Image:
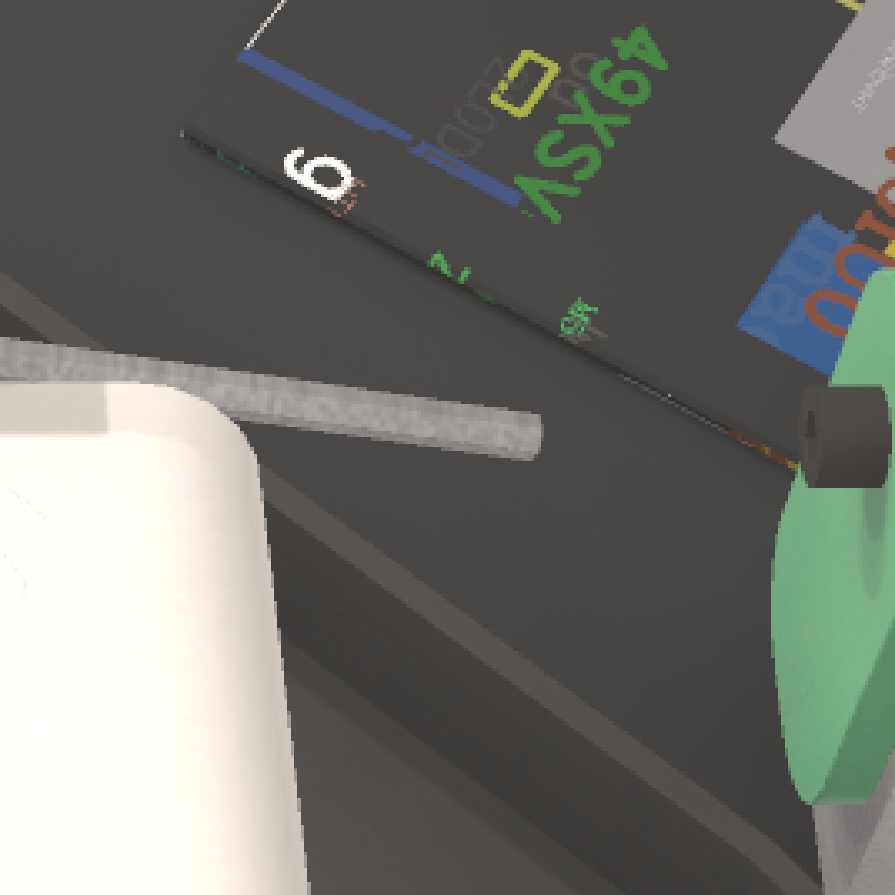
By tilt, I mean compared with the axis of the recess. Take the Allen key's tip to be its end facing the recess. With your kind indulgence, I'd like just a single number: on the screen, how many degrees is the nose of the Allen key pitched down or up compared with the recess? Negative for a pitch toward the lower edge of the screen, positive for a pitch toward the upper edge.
-8°
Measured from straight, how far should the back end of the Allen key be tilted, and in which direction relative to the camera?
6°, away from the camera
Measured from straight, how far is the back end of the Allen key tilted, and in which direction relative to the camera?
6°, toward the camera
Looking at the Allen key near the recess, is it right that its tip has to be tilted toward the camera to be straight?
Yes
